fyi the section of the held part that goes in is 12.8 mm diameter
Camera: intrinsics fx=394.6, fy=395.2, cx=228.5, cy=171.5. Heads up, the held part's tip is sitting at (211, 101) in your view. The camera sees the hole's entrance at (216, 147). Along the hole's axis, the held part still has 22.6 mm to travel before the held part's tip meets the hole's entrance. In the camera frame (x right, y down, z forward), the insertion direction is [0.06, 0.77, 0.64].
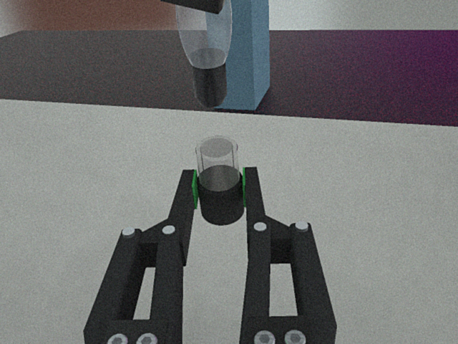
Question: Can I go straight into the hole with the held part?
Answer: Yes. It's lined up and straight, so guide it straight in.
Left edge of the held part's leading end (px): (199, 102)
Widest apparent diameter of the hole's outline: 33 px
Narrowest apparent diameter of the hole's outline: 19 px
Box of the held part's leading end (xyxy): [199, 95, 223, 107]
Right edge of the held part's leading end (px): (223, 100)
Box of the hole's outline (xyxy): [200, 138, 232, 157]
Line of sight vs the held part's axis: 61°
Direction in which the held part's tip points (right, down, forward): [0.05, 0.77, 0.64]
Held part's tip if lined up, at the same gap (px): (211, 101)
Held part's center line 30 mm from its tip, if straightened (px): (203, 25)
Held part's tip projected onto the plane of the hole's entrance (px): (216, 147)
